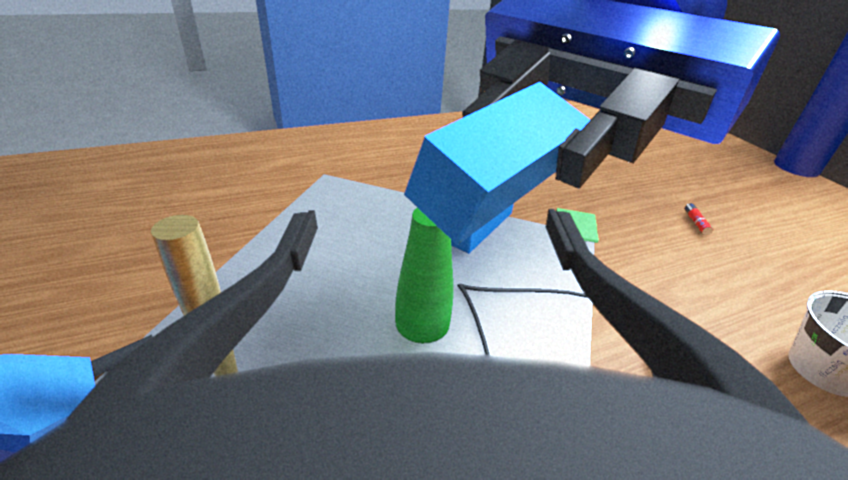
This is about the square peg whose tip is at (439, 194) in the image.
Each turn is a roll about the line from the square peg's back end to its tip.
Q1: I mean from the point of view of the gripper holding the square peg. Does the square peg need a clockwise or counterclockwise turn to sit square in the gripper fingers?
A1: Clockwise

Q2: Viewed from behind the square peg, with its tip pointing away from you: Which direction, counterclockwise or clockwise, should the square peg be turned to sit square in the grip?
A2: Clockwise

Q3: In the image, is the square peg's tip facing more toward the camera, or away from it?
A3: Toward
